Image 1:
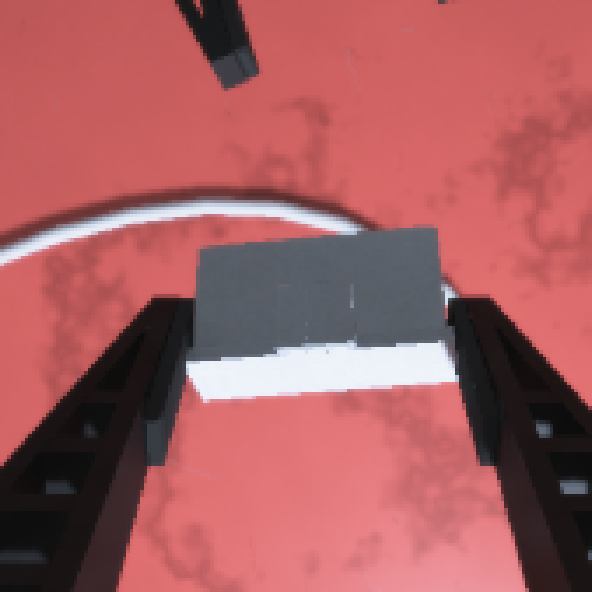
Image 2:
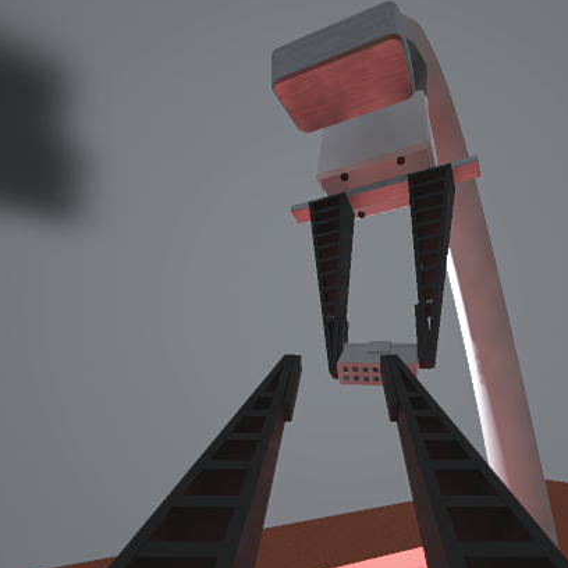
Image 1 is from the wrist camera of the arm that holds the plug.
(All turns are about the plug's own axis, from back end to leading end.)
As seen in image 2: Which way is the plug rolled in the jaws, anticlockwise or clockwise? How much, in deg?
clockwise, 8.6°
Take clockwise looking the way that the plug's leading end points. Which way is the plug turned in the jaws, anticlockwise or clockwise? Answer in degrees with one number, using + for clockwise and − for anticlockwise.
-8.6
